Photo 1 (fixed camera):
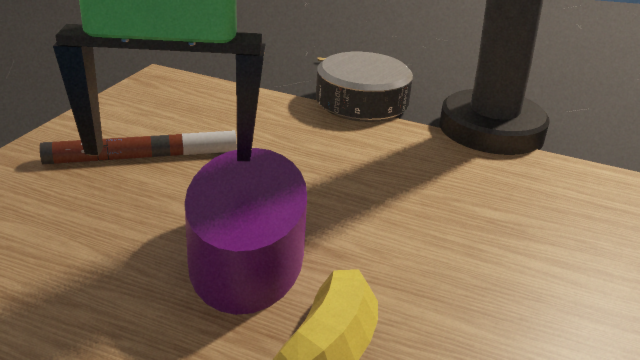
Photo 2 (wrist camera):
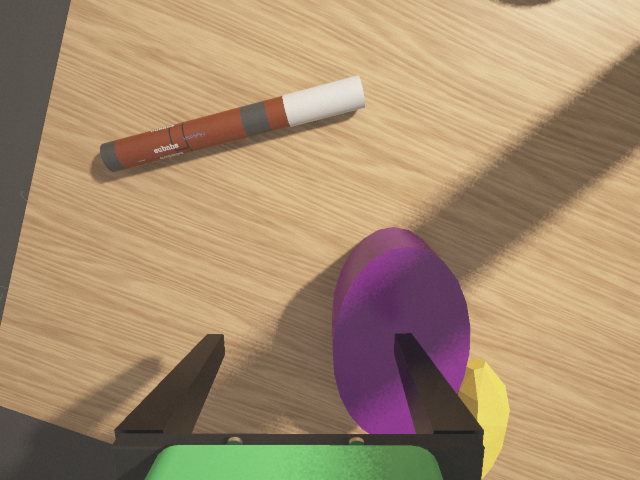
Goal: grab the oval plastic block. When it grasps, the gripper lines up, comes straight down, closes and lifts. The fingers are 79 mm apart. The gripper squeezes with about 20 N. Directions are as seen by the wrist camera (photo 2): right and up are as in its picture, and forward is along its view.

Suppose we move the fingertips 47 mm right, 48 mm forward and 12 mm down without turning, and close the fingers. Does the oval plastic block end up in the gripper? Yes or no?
Yes

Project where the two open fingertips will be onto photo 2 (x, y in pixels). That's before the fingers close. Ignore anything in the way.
(323, 341) and (458, 341)

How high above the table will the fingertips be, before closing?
14 mm

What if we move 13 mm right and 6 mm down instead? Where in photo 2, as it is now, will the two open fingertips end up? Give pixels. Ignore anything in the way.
(252, 356) and (422, 356)

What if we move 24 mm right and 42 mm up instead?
(275, 252) and (445, 251)

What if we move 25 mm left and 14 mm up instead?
(171, 313) and (340, 312)

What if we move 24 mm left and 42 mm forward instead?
(200, 324) and (337, 323)

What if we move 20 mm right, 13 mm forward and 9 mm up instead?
(269, 319) and (428, 318)

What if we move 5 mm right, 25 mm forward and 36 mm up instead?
(245, 262) and (394, 261)

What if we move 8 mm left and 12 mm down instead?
(207, 369) and (376, 368)
